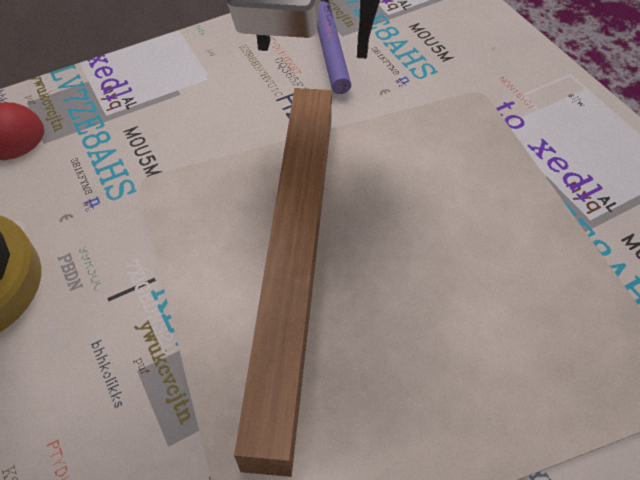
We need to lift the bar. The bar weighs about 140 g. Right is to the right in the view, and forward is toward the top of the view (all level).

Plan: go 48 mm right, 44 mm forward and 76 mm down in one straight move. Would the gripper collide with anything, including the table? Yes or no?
Yes
